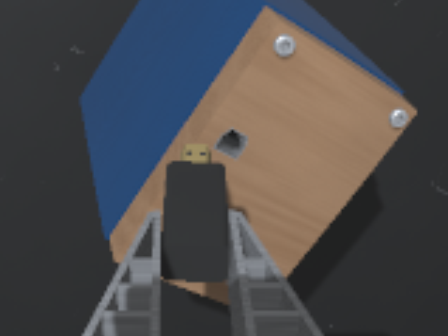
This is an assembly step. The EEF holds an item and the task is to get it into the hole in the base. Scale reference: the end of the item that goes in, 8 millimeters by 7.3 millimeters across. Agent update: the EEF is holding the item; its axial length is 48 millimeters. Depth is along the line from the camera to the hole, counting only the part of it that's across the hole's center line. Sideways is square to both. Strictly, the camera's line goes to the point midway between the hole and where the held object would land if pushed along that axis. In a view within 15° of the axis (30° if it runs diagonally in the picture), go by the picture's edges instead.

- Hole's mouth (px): (232,143)
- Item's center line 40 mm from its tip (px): (195,242)
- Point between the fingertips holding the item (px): (194,239)
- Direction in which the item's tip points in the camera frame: [0.04, -0.55, 0.84]
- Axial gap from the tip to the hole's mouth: 26 mm
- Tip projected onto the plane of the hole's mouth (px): (177,113)
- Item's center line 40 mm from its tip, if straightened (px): (233,244)

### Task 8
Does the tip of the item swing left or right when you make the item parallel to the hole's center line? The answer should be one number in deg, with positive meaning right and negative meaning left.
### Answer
-10.7

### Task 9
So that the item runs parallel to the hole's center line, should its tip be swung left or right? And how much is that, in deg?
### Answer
Left, 10.7 degrees

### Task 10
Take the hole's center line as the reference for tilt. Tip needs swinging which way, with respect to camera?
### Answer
Toward the camera.

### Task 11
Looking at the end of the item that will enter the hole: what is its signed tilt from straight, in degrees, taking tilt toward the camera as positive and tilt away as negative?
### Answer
-6.4°

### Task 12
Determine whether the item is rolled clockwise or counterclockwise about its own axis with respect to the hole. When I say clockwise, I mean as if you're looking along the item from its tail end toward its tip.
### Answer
Counterclockwise

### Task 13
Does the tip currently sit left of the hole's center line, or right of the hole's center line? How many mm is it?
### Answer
Left, 11 mm

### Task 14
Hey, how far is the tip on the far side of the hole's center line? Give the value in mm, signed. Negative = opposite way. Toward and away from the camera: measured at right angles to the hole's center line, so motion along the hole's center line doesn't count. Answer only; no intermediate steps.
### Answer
-18

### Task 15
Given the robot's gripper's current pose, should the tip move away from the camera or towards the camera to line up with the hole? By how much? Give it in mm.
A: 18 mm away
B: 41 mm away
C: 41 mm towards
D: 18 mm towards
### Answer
A
